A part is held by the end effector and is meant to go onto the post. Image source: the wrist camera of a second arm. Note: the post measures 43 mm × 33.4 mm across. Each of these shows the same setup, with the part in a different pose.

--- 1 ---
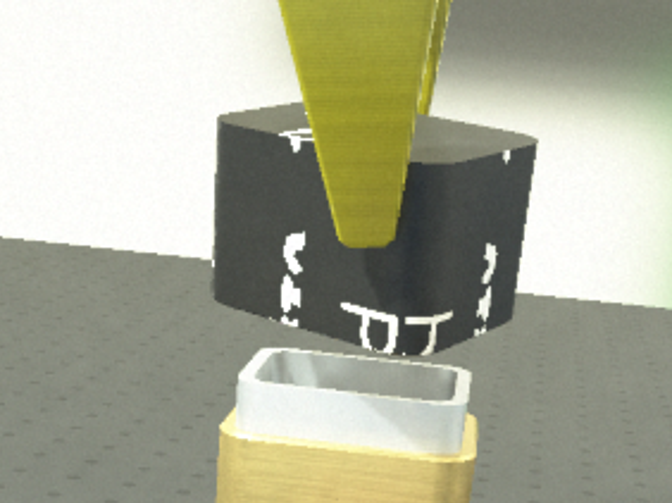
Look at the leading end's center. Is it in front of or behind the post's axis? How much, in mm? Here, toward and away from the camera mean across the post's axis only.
3.4 mm in front

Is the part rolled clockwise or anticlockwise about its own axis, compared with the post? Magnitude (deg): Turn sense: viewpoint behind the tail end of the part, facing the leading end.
29 deg clockwise

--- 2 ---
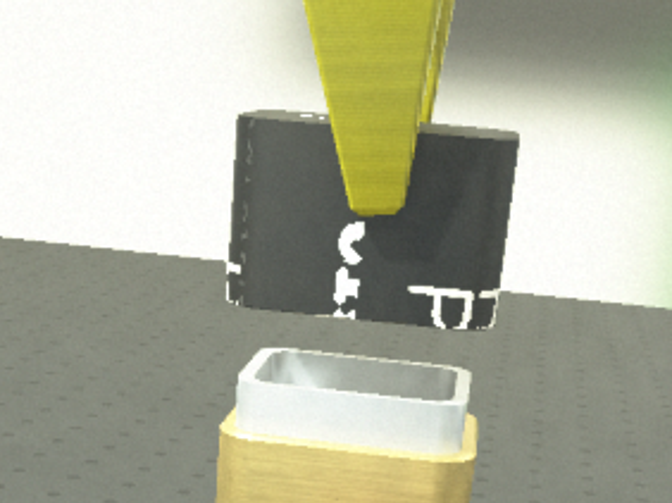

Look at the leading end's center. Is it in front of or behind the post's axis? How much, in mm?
0.0 mm

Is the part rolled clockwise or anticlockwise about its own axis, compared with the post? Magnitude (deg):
0 deg

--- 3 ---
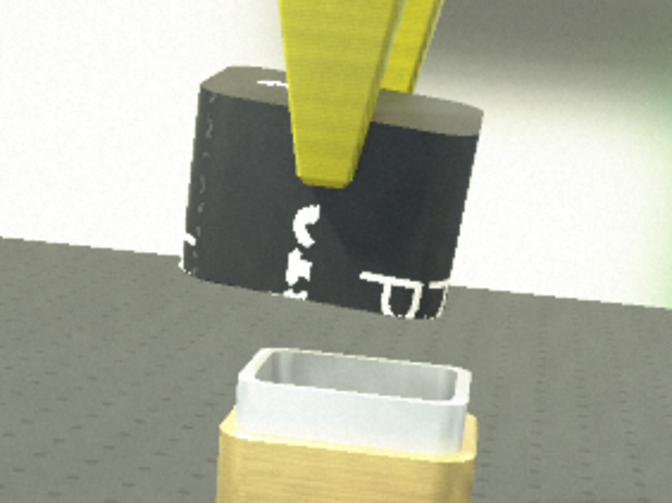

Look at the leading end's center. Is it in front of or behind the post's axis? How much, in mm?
3.6 mm behind

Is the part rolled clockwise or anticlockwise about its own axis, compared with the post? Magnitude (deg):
0 deg
